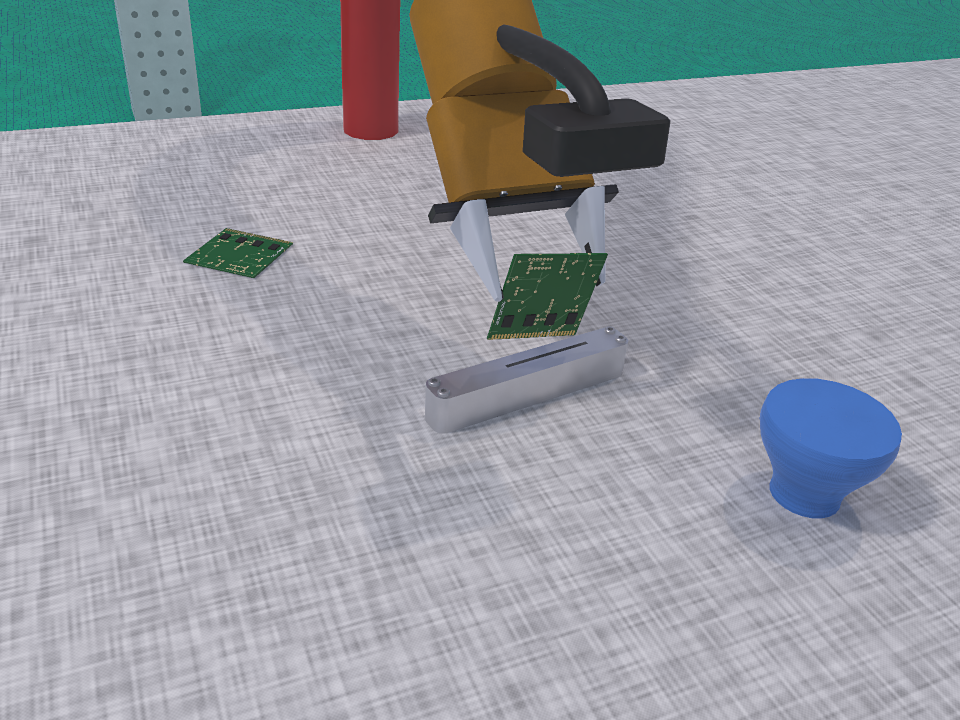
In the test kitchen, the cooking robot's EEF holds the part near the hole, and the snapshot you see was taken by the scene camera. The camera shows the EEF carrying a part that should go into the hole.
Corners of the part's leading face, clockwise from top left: (487, 338), (572, 333), (573, 335), (488, 340)
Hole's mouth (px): (547, 354)
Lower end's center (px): (531, 336)
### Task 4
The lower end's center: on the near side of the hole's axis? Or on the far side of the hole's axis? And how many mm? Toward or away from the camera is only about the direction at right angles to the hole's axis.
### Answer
9.9 mm to the near side
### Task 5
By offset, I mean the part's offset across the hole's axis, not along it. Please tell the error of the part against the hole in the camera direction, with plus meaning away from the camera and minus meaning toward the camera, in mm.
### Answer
-9.9 mm
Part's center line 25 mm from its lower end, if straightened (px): (535, 300)
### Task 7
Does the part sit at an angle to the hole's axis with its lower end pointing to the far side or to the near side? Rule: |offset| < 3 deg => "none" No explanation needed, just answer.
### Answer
Far side
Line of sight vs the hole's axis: 56 deg
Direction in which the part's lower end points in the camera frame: [-0.24, 0.74, 0.63]
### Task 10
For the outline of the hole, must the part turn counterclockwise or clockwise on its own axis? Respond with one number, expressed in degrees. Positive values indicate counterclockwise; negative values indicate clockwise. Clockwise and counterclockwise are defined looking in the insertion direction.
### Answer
9
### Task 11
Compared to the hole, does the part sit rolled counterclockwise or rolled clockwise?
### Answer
Clockwise
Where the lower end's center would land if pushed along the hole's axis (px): (529, 361)
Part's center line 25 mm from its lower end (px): (543, 303)
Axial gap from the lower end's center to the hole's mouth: 17.4 mm
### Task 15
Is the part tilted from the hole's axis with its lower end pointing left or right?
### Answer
Left
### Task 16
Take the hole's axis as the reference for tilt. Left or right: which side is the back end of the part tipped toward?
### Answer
Right
